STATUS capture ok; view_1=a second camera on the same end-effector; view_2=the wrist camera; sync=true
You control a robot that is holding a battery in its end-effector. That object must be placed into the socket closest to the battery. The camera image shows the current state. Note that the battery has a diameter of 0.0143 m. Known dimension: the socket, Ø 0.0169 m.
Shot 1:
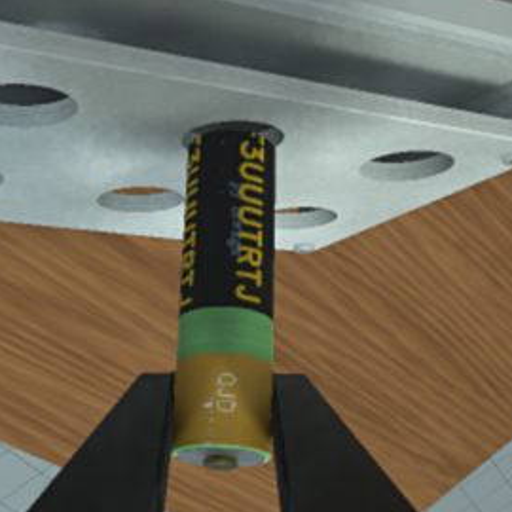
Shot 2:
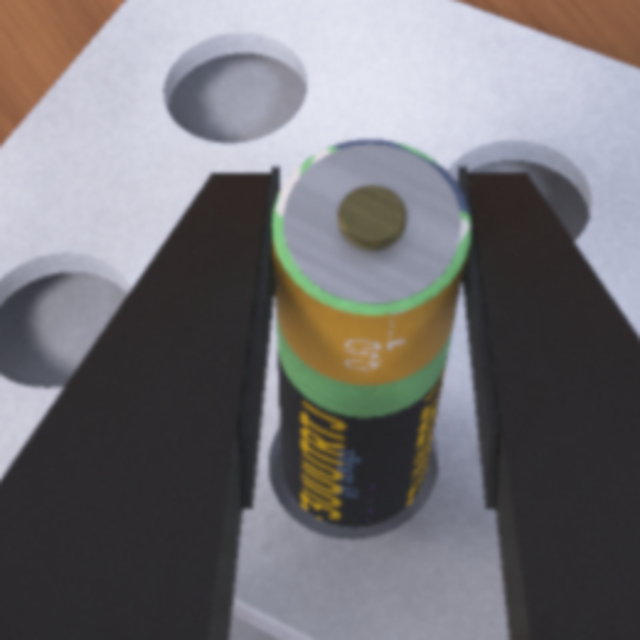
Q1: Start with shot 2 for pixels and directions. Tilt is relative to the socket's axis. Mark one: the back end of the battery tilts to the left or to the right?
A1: right
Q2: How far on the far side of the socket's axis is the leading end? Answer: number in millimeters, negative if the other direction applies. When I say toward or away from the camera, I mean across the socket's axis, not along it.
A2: -1
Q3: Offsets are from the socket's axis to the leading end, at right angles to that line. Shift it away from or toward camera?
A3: Away
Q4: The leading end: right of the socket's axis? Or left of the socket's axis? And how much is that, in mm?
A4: 0 mm
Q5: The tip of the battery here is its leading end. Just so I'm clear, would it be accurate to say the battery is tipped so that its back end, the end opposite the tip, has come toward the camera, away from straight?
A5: Yes
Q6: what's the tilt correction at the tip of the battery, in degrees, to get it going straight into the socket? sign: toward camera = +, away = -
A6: +9°
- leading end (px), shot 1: [232, 149]
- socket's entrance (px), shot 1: [232, 139]
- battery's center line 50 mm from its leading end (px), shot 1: [220, 458]
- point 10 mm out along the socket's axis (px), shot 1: [235, 198]
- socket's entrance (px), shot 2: [353, 460]
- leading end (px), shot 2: [354, 457]
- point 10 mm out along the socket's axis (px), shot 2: [348, 409]
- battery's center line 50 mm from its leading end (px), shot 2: [372, 221]
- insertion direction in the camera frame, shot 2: [0.04, 0.61, 0.79]
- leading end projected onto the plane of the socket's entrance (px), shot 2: [355, 466]
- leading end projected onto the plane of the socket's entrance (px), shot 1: [231, 138]
